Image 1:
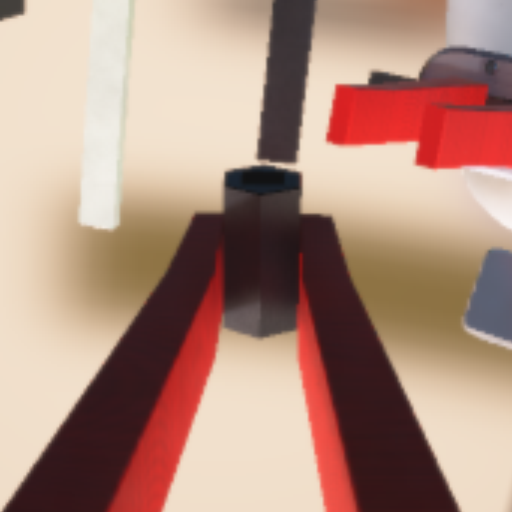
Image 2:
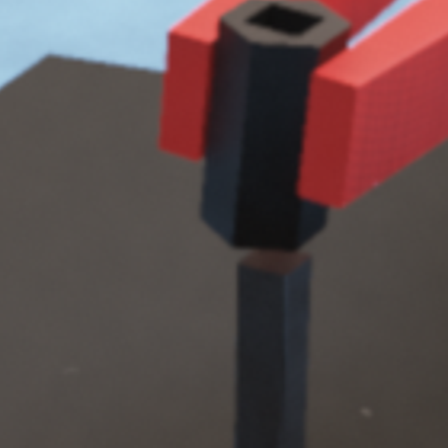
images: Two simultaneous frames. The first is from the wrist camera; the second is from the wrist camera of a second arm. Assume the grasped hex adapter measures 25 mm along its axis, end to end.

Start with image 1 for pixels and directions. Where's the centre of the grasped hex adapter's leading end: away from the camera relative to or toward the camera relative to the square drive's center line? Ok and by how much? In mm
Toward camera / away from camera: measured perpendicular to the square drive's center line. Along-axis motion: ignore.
Toward, 0.3 mm

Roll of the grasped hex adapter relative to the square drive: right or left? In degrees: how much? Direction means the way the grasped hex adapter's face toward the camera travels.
0°

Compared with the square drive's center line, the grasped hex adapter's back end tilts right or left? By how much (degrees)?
Right, 6°

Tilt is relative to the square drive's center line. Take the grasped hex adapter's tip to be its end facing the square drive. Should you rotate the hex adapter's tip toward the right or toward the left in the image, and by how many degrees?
Toward the right, 6°

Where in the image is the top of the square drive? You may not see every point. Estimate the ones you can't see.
(276, 156)

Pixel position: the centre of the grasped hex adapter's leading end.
(262, 178)

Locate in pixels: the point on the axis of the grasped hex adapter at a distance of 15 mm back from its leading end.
(261, 265)

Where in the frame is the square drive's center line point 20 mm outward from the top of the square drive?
(262, 274)

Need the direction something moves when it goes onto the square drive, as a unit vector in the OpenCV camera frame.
[0.10, -0.95, -0.30]

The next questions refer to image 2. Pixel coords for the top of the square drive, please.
(274, 258)

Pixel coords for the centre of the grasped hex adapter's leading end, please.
(262, 225)

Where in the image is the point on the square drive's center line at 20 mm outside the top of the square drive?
(279, 90)

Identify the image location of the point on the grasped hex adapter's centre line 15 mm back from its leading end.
(275, 102)

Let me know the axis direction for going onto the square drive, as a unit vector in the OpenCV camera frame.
[0.03, 0.89, 0.46]

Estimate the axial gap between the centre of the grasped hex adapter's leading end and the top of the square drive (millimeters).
3.6 mm

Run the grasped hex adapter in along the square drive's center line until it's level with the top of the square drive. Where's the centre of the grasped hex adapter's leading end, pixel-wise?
(261, 254)

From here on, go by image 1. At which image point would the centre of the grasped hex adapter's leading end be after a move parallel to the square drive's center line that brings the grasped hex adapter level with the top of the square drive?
(265, 155)

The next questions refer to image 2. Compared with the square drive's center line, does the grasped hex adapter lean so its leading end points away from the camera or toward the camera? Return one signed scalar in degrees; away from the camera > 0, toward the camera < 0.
4

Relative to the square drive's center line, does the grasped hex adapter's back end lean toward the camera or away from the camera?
Toward

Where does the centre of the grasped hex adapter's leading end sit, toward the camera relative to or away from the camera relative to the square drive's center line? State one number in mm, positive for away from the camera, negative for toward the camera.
1.1
